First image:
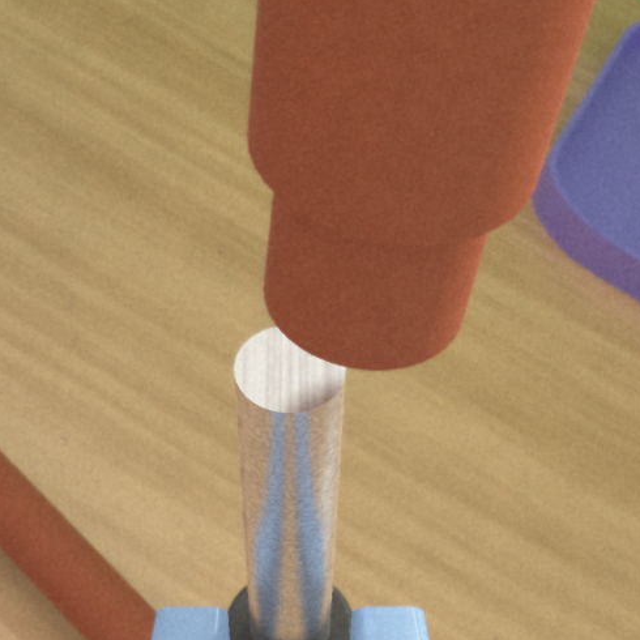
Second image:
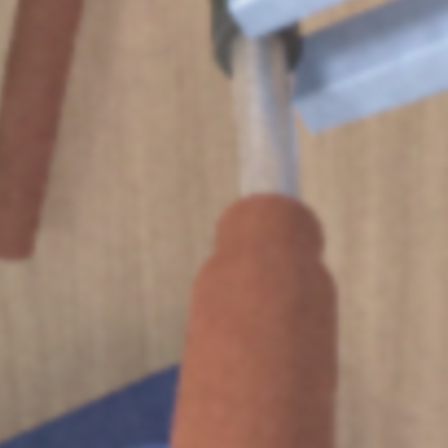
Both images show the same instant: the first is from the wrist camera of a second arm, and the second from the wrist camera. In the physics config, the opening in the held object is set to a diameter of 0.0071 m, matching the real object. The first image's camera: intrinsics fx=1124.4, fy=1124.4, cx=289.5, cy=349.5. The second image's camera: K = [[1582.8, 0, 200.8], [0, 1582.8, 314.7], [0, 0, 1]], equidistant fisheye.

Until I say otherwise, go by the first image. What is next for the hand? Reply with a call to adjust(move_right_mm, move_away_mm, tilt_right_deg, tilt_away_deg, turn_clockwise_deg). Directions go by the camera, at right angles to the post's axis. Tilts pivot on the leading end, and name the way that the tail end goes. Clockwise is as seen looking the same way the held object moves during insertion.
adjust(-4.0, 0.8, -5, -4, 0)
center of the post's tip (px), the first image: (289, 367)
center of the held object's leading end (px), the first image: (363, 299)
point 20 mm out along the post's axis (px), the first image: (289, 91)
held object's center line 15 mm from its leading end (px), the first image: (410, 54)
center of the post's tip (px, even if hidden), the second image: (275, 223)
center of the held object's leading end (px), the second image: (269, 236)
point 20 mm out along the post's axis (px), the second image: (287, 353)
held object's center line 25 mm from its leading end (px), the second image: (256, 404)
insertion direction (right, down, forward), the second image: [-0.02, -0.65, 0.76]
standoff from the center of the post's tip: 7.1 mm
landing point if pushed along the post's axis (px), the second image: (265, 193)
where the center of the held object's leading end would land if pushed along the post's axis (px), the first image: (357, 381)
